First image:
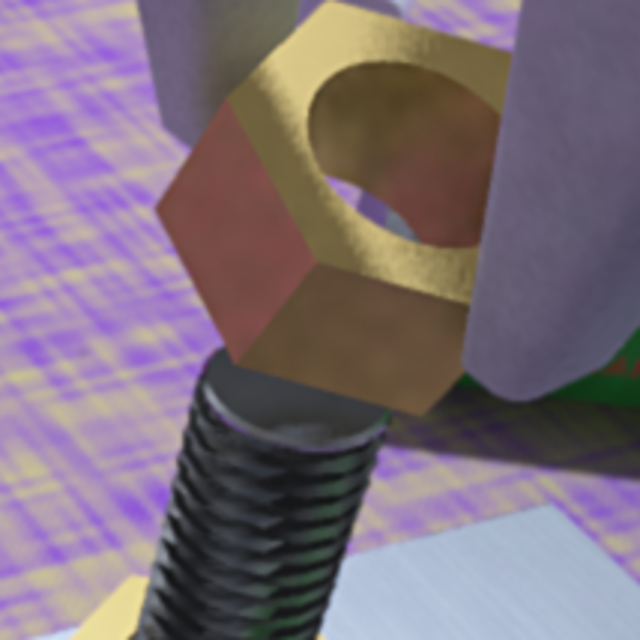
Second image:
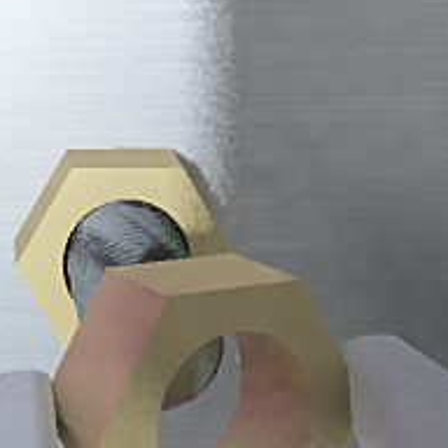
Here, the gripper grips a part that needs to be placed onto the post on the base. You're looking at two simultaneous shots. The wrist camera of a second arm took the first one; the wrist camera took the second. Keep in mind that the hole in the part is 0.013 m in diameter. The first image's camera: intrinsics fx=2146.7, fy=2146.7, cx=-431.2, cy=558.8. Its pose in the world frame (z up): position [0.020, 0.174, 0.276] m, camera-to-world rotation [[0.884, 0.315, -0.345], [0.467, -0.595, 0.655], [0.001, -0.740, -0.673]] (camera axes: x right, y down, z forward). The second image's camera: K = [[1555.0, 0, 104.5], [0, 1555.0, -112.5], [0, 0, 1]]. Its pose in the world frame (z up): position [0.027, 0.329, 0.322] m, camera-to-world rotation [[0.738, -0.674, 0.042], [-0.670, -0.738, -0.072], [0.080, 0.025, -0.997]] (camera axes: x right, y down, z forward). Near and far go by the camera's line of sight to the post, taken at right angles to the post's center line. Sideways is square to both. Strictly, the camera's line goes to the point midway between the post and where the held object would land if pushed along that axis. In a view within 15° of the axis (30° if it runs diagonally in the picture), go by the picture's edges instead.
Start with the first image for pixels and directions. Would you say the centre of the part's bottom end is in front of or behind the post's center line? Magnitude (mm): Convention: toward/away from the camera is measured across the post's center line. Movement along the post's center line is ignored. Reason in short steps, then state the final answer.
The first image: leading end at (331, 262), post at (296, 384)
The second image: leading end at (169, 384), post at (155, 345)
Let g be the gap along the axis, d the offset away from the first image's camera, and s the offset to the right in the first image
s ≈ -0.1 mm
In the first image it looks 7.4 mm out along the axis: 0.82 g + 0.58 d = 7.4
In the second image it looks 3.1 mm out along the axis: 0.32 g - 0.84 d - 0.44 s = 3.1
Solving: g = 9.1 mm, d = -0.2 mm
Final answer: in front, 0.2 mm
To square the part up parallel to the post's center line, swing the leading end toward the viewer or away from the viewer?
toward
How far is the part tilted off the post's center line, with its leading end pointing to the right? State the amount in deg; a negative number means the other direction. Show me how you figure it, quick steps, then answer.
Leading end at (331, 262)
10 mm back along its center line: (417, 154)
If it were straight, that would be at (374, 112)
The difference has a component of 52.9 px to the right
At about 19.03 px/mm, that's 52.9 / 19.03 = 2.8 mm
Its tail end leans asin(2.8 / 10) = 16° that way, so its leading end points to the left
Final answer: -16
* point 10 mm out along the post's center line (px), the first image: (335, 249)
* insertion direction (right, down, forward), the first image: [0.00, 0.74, 0.67]
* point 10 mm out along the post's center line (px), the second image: (170, 386)
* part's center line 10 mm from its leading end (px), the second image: (235, 421)
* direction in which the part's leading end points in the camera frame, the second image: [-0.44, 0.02, 0.90]
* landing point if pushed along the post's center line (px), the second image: (156, 346)
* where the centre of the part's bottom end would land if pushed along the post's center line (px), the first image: (295, 385)
